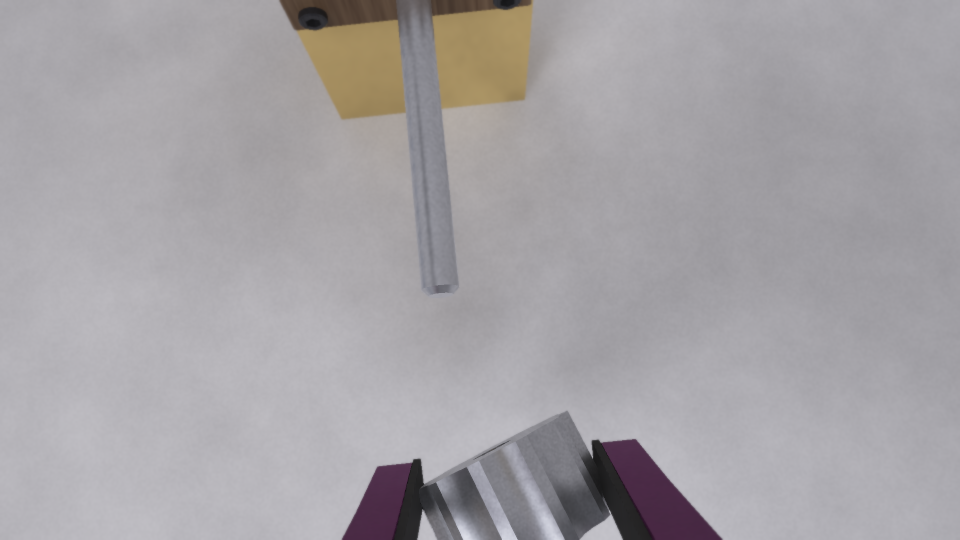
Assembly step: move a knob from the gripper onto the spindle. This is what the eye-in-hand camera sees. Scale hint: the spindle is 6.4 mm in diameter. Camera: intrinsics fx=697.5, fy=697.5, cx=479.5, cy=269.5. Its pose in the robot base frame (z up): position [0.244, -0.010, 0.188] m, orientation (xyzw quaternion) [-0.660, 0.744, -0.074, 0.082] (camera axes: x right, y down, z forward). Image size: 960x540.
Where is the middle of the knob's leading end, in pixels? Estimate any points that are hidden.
[491, 449]
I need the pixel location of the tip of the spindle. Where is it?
[440, 295]
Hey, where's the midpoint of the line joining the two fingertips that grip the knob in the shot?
[507, 467]
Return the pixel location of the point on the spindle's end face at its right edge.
[453, 294]
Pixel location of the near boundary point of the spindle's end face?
[440, 293]
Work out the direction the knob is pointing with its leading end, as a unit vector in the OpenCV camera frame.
[-0.45, -0.87, 0.19]
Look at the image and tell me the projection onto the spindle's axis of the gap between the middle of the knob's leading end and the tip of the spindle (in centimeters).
2.6
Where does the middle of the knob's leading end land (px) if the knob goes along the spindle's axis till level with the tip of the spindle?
[475, 291]
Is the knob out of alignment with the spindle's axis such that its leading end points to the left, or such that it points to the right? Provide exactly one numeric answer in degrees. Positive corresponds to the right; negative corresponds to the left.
-21
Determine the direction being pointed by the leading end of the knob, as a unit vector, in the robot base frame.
[0.94, 0.35, 0.01]
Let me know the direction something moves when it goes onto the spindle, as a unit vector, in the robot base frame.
[1.00, -0.01, 0.00]
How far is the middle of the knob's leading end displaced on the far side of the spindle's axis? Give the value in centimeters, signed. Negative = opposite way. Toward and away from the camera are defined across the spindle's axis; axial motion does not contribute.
0.0
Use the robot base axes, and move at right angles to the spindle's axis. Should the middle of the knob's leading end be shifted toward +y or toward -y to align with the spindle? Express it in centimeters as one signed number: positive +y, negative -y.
0.6
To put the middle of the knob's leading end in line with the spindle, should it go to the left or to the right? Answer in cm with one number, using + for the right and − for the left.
-0.6
